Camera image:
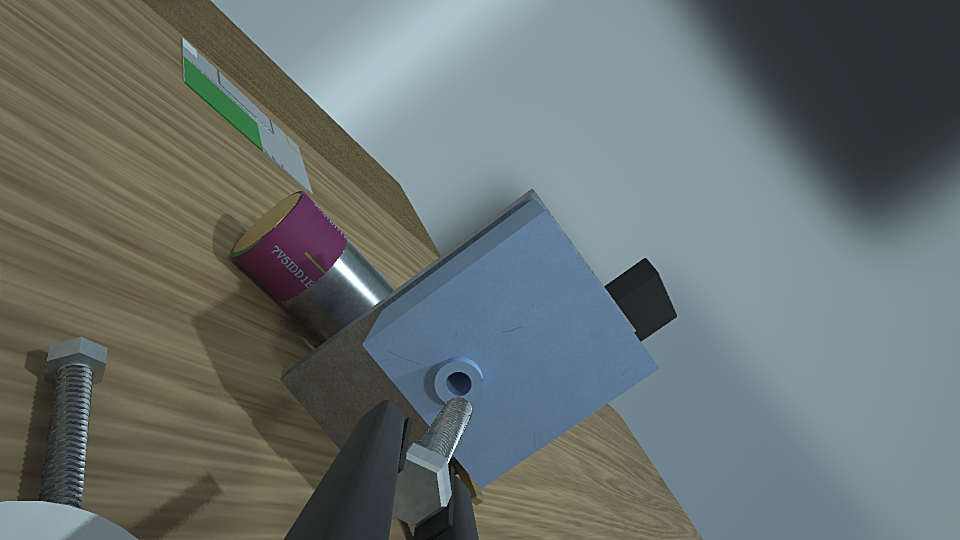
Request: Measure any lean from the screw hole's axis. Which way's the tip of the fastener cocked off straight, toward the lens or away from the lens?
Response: Away

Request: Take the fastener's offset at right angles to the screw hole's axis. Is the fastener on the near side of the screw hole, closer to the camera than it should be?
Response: Yes

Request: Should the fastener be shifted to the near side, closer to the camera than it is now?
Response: No

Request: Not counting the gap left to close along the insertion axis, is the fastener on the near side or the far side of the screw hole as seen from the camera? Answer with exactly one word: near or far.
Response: near

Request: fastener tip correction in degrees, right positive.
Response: -8

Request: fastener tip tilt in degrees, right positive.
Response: 8
